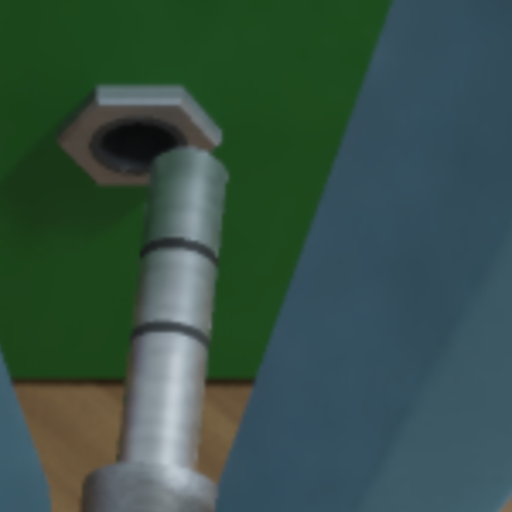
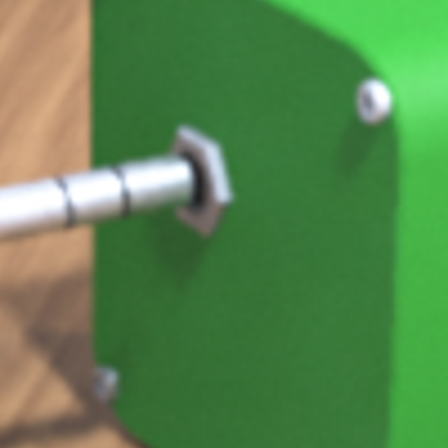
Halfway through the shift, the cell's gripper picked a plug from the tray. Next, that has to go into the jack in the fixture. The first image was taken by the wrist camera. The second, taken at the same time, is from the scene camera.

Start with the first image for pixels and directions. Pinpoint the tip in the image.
(189, 162)
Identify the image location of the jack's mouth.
(138, 146)
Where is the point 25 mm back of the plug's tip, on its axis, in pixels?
(159, 435)
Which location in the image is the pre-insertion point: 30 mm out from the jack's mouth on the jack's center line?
(138, 465)
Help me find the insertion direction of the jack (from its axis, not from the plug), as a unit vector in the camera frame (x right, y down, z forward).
[0.00, -0.95, 0.32]
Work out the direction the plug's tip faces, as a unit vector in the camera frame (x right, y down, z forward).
[0.10, -0.95, 0.28]
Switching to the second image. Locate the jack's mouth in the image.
(191, 183)
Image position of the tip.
(185, 179)
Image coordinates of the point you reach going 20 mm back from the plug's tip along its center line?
(36, 209)
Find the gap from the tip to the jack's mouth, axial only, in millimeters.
3.4 mm
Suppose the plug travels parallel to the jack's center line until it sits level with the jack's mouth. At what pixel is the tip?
(209, 174)
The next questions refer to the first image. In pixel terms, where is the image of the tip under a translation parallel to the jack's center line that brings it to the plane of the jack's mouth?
(189, 127)
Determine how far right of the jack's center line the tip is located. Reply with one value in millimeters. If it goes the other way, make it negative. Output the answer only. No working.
4.2
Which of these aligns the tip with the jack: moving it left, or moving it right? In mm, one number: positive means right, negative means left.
-4.2
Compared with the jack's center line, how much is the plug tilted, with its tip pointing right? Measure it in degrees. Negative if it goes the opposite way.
6
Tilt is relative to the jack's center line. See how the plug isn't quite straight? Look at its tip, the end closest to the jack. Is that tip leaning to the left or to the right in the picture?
Right
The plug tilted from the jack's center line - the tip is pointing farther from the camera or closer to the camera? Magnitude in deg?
Closer, 2 deg
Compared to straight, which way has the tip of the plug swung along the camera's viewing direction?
Toward the camera
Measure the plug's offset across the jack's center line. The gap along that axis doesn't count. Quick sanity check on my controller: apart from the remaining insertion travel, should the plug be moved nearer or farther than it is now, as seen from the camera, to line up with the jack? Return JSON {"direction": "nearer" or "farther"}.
{"direction": "farther"}
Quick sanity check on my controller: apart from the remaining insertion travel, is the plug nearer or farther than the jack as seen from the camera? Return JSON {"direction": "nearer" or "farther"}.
{"direction": "nearer"}
